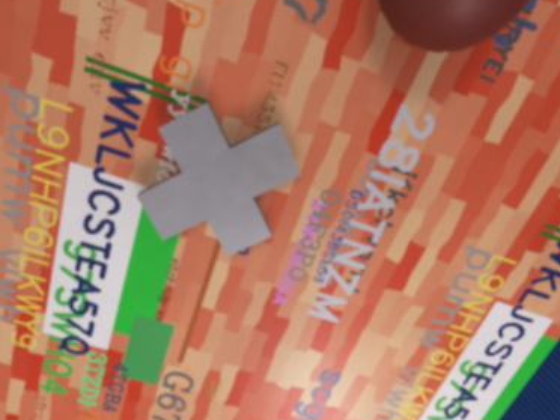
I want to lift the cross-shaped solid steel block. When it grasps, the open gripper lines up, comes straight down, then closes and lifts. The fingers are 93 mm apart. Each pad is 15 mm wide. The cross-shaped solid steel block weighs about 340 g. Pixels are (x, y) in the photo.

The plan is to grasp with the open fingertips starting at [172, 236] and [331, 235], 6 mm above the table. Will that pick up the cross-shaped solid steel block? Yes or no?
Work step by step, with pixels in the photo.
Way in: a finger hits the cross-shaped solid steel block at [167, 238].
Answer: No
